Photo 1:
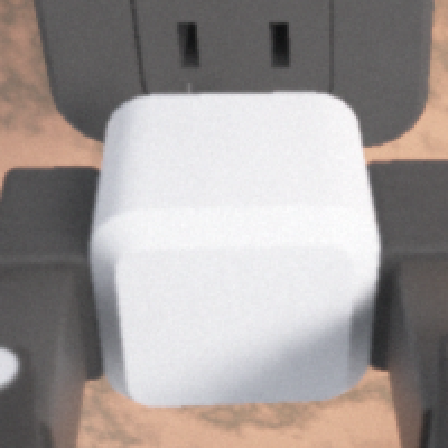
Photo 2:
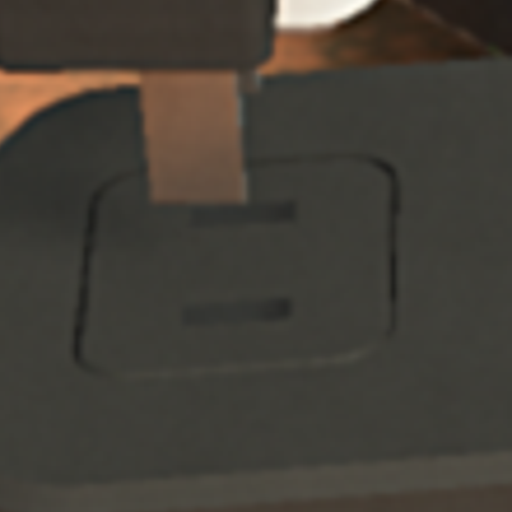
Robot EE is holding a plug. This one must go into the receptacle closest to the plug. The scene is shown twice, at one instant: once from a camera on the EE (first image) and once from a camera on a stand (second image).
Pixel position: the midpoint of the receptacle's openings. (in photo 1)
[234, 45]

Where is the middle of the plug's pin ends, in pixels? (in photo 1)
[232, 96]

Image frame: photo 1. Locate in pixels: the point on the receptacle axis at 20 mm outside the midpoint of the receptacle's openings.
[221, 133]

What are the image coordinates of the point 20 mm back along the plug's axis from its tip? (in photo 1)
[234, 189]

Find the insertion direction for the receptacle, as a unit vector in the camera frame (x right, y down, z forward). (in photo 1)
[0.02, -0.63, 0.78]

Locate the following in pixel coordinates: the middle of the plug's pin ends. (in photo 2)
[207, 144]

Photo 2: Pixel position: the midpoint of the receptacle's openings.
[239, 262]

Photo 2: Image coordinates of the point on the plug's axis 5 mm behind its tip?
[201, 87]

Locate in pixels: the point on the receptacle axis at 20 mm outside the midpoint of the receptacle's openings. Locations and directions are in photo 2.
[207, 24]

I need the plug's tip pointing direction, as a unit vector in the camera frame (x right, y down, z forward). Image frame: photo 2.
[-0.07, 0.79, 0.60]

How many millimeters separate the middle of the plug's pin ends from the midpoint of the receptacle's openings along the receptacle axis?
10.5 mm

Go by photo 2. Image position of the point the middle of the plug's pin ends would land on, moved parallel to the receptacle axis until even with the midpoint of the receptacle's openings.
[223, 268]

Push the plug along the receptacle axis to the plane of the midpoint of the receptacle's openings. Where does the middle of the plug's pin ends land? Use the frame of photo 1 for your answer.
[238, 52]

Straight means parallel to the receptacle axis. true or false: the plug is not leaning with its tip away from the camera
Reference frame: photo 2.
false

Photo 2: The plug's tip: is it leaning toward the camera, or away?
away

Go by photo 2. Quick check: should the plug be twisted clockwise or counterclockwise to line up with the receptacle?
counterclockwise

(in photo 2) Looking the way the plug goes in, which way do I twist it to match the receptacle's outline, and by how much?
Counterclockwise, 2°

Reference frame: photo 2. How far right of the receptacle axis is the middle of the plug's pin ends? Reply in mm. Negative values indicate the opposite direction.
-1.1

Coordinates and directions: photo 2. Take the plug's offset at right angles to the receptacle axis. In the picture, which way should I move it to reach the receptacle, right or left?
right

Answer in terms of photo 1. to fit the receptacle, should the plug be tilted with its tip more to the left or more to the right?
right

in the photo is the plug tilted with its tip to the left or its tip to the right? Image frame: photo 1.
left

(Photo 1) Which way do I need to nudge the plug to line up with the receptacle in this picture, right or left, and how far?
Left, 0.7 mm

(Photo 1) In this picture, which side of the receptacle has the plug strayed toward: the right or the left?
It has strayed toward the right.
